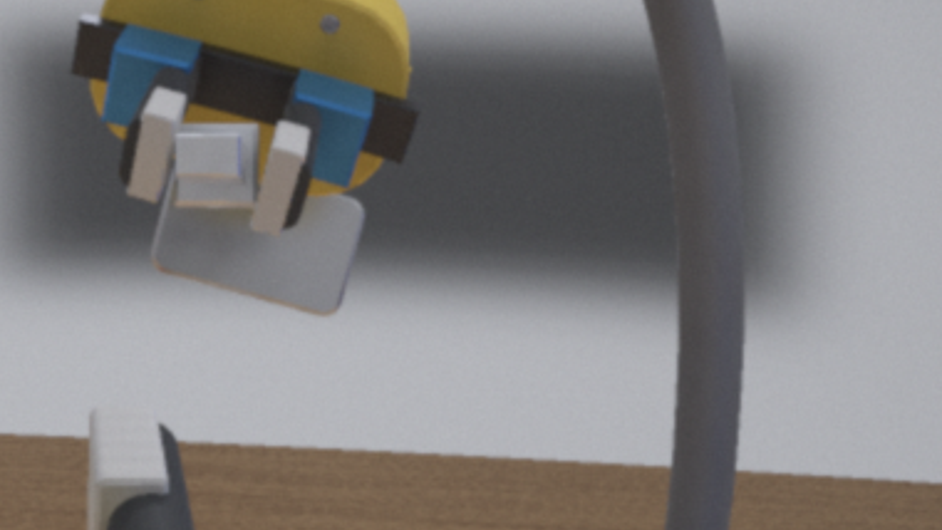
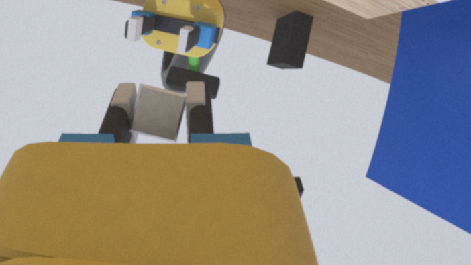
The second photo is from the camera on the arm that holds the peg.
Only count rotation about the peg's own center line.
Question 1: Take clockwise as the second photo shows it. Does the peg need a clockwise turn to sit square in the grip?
No
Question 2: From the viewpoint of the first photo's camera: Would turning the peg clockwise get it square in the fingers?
Yes
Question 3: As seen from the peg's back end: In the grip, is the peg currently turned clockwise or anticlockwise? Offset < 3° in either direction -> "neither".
Clockwise
